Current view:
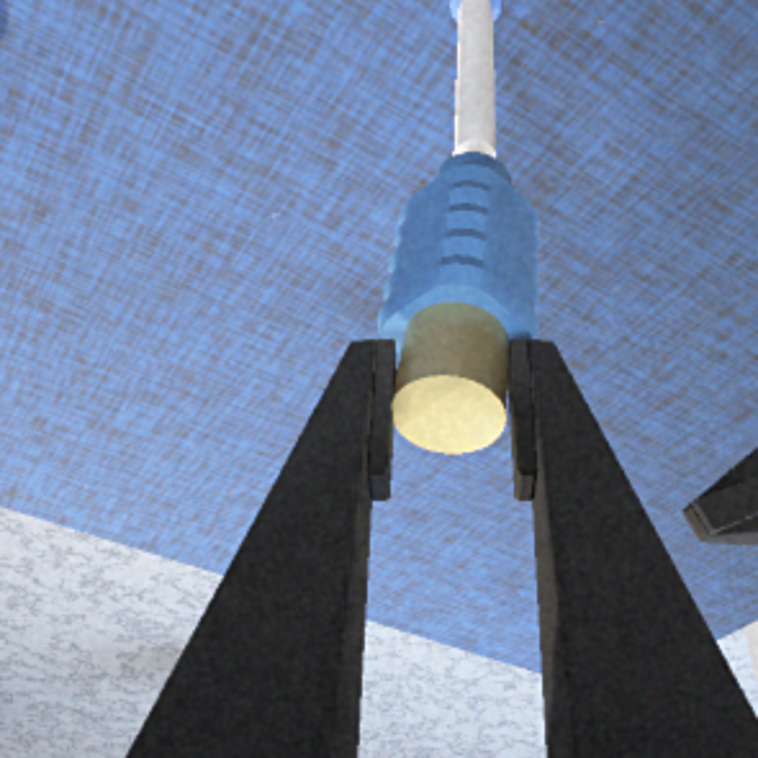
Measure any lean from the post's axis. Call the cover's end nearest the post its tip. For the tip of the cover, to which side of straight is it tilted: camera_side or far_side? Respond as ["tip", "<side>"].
["tip", "far_side"]

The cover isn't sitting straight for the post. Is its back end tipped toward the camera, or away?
Toward

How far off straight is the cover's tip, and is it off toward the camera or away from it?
4°, away from the camera

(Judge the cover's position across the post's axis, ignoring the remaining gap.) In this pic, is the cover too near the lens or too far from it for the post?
Too near

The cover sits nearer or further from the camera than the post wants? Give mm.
Nearer, 4.1 mm.

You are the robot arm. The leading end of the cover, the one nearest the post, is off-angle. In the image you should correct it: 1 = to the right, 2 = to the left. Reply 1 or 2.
2

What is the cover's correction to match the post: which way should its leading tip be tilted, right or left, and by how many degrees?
Left, 3 degrees
